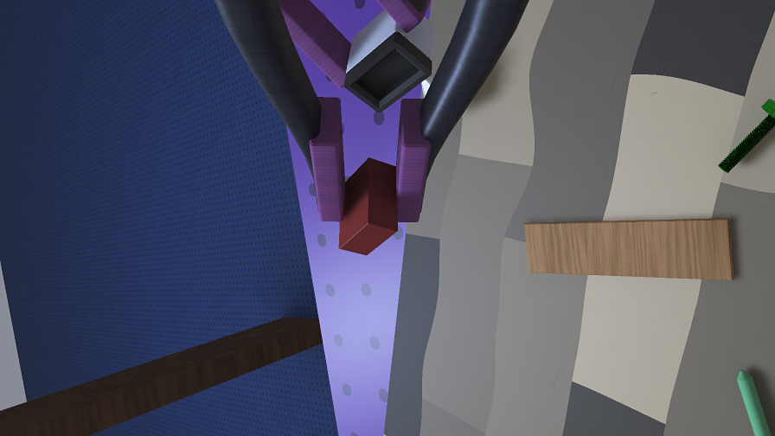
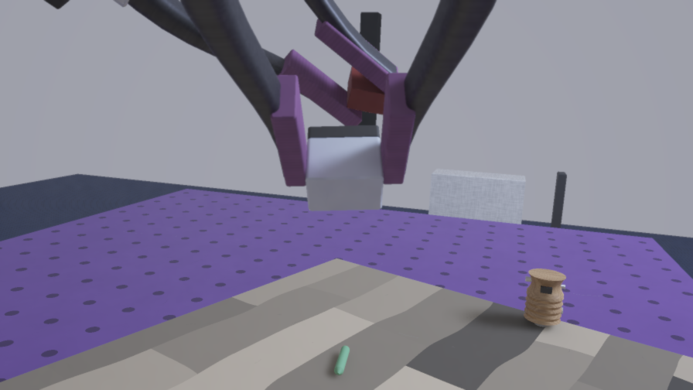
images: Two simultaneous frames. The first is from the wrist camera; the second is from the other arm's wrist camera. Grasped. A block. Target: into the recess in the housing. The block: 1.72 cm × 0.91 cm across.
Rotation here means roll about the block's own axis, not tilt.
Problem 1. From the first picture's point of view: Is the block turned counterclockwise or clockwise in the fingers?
Clockwise
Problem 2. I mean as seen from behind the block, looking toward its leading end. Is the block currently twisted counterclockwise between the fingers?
No
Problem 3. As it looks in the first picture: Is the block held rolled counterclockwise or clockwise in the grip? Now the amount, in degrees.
29 degrees clockwise
